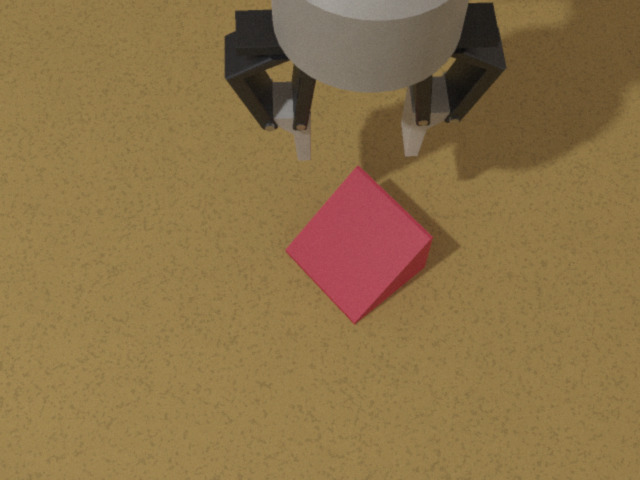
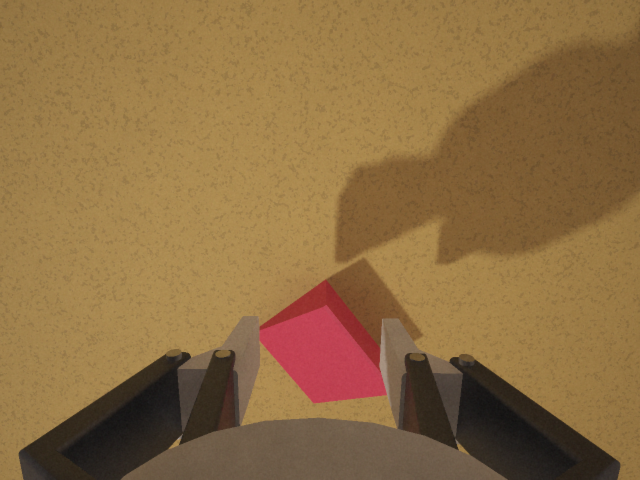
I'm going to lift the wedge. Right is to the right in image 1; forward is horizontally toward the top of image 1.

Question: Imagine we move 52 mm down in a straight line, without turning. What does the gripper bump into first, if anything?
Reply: Nothing
